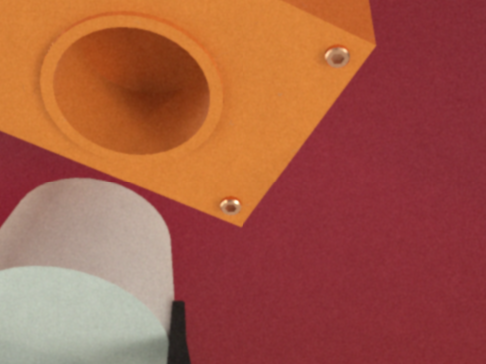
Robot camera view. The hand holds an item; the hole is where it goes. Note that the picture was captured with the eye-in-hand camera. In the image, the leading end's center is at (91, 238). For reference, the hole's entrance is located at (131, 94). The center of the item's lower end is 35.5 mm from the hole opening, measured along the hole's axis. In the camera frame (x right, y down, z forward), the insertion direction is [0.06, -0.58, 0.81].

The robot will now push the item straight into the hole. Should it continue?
No. Move the item 6 mm toward the camera. Then slide it straight in.
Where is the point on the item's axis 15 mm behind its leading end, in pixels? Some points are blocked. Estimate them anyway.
(71, 304)
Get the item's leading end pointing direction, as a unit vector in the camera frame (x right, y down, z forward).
[0.07, -0.56, 0.83]
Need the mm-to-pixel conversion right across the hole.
4.8
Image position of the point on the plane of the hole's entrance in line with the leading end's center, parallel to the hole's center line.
(124, 116)
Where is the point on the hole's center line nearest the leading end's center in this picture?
(98, 215)
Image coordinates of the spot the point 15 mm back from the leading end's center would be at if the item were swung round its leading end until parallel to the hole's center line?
(72, 306)
